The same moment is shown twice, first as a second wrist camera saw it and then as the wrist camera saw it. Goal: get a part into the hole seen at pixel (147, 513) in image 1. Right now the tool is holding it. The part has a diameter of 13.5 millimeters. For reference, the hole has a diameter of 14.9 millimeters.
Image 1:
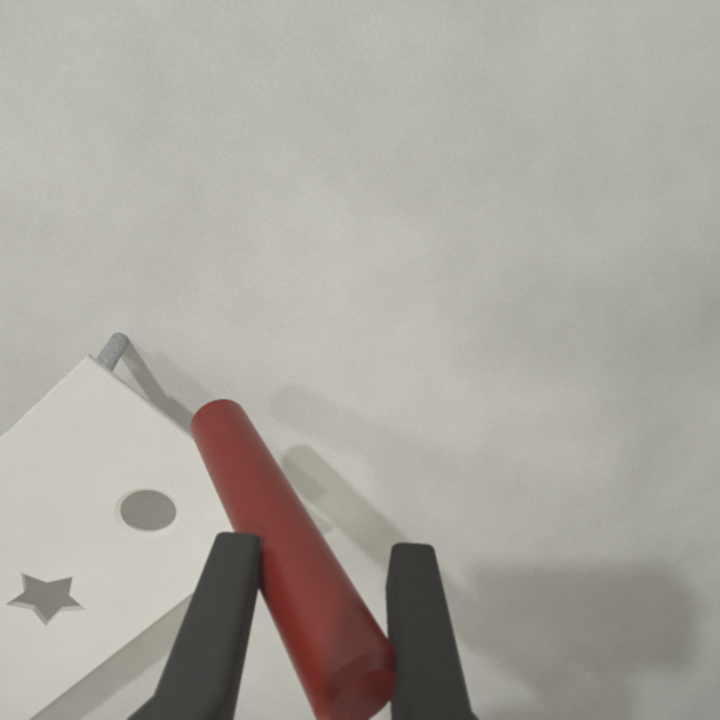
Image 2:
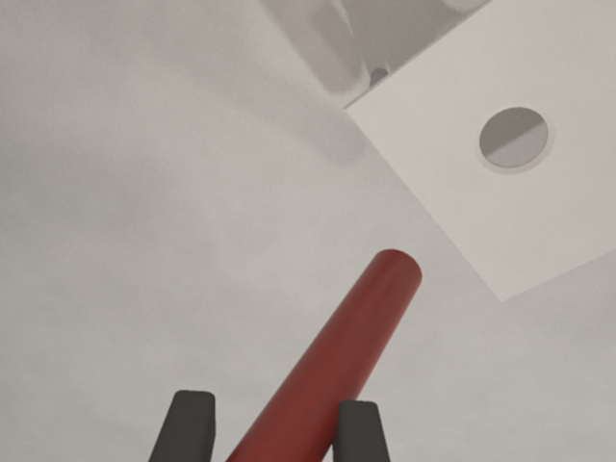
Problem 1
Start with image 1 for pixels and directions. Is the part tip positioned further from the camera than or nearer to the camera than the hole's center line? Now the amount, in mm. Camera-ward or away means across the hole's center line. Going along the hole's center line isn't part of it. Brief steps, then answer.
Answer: Image 1: leading end at (217, 420), hole at (147, 513)
Image 2: leading end at (398, 268), hole at (513, 139)
Let g be the gap along the axis, d the offset away from image 1's camera, and s the offset to the right in image 1
s ≈ 10.9 mm
In image 1 it looks -23.9 mm out along the axis: 0.66 g + 0.75 d - 0.04 s = -23.9
In image 2 it looks 17.2 mm out along the axis: 0.45 g - 0.55 d - 0.7 s = 17.2
Solving: g = 8.2 mm, d = -38.5 mm
So: 38.5 mm nearer

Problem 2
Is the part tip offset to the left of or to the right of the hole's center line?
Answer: right

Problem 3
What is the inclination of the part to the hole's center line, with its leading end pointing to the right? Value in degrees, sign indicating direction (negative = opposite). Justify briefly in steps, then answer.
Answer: Leading end at (217, 420)
50 mm back along its center line: (292, 563)
If it were straight, that would be at (186, 583)
The difference has a component of 99.0 px to the right
At about 6.02 px/mm, that's 99.0 / 6.02 = 16.4 mm
Its rear end leans asin(16.4 / 50) = 19° that way, so its leading end points to the left
So: -19
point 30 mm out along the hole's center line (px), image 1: (120, 602)
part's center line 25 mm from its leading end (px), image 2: (359, 329)
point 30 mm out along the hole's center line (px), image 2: (545, 207)
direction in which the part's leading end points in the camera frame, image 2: [0.46, -0.47, 0.75]
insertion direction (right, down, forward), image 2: [0.13, -0.55, 0.83]
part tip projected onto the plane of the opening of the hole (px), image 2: (398, 250)
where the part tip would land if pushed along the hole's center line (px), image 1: (220, 404)

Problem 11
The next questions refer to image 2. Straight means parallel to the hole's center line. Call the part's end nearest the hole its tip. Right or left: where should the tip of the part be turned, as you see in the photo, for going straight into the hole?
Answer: left

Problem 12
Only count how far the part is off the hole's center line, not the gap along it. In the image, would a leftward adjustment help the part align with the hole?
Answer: No

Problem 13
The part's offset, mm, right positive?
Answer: -31.5 mm

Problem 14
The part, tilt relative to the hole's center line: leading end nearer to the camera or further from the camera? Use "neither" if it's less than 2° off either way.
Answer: further
